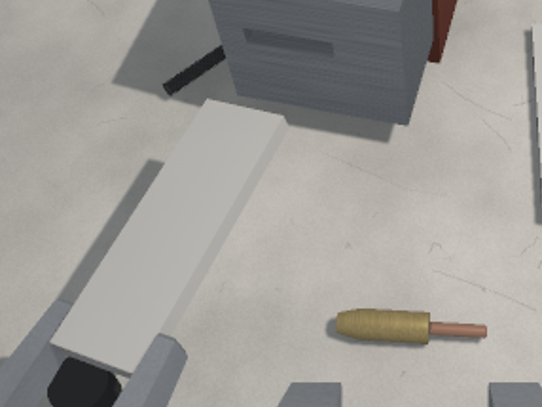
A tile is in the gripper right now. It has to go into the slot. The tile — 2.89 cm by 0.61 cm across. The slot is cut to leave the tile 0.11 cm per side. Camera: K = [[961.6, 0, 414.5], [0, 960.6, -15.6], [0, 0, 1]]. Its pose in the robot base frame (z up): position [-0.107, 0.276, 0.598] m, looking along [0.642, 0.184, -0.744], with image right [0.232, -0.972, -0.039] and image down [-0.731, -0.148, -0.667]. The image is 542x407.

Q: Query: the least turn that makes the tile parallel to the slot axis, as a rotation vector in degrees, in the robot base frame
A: [0, 0, 8]
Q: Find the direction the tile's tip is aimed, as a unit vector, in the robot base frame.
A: [0.99, -0.14, 0.01]
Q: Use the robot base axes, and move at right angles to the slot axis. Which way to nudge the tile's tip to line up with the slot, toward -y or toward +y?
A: -y
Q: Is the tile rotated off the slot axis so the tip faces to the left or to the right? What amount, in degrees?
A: 7.6° right
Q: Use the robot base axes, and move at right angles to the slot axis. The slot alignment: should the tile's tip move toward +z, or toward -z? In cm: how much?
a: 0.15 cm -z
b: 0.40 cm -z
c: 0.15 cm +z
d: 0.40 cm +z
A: d
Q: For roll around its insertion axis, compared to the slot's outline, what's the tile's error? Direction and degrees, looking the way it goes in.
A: Counterclockwise 10.0°
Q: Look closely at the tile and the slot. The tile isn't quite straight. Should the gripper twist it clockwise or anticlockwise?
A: clockwise
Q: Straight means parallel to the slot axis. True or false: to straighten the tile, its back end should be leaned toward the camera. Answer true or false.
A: true
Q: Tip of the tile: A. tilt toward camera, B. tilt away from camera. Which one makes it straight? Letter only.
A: B
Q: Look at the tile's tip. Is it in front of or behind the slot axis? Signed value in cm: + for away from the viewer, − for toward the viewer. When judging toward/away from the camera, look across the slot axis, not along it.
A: +0.57
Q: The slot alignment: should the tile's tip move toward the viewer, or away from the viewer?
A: toward
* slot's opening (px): (288, 43)
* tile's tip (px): (247, 112)
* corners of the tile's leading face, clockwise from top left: (207, 98), (283, 115), (289, 127), (213, 109)
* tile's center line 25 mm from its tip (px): (208, 177)
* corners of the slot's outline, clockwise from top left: (242, 27), (332, 42), (334, 58), (246, 43)
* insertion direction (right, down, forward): [0.23, -0.73, 0.64]
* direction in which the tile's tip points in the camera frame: [0.37, -0.70, 0.60]
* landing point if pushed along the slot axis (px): (275, 47)
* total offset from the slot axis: 0.67 cm
